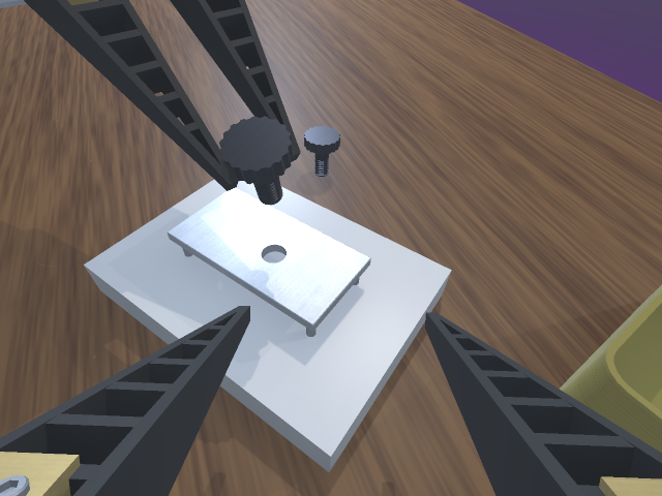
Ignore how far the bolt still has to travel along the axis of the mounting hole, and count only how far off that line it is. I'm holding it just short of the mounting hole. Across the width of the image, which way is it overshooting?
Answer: To the right.

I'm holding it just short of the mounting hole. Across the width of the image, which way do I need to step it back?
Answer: To the left.

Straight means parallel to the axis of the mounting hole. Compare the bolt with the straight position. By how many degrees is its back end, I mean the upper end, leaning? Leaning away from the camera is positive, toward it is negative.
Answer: -14°

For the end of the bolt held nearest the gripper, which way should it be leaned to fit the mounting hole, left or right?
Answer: right

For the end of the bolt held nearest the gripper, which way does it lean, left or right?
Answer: left

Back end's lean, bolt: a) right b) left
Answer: b

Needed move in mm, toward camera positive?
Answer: 4 mm
